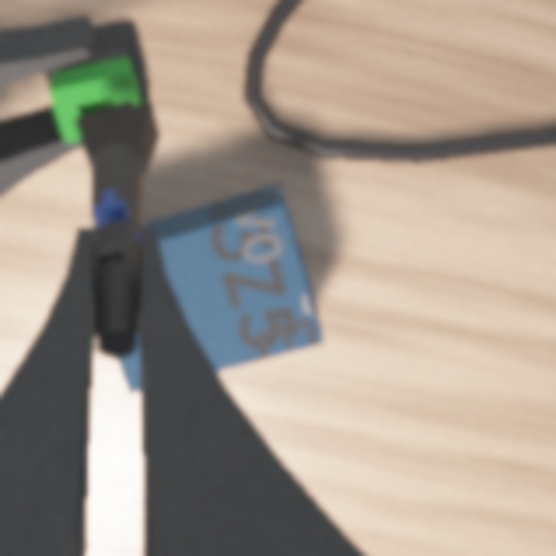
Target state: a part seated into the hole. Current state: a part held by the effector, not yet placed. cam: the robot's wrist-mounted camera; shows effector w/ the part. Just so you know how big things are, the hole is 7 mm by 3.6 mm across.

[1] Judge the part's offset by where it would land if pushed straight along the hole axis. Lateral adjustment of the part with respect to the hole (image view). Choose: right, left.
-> Left

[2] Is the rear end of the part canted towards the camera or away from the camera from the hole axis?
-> towards

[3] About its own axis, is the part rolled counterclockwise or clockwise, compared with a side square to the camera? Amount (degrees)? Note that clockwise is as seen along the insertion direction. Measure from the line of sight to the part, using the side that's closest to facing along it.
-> Can't tell exactly from this view: somewhere between 6° counterclockwise and 34° counterclockwise. I'd look again from closer, or from another side.

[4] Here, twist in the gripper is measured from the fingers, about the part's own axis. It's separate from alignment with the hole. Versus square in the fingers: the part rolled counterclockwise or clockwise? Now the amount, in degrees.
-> Unclear from this view: somewhere between 6° clockwise and 22° counterclockwise. A closer look or another angle would help.

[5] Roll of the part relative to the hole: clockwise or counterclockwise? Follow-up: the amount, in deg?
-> Can't tell exactly from this view: somewhere between 20° clockwise and 8° counterclockwise. A closer look or another angle would help.

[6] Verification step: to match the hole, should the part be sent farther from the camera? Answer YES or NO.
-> YES
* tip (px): (117, 110)
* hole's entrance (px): (96, 109)
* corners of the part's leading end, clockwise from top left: (97, 106), (133, 99), (137, 114), (101, 122)
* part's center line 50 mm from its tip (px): (116, 288)
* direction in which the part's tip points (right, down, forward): [0.04, -0.70, 0.71]
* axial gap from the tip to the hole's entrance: 8.4 mm
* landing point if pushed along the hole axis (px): (117, 88)
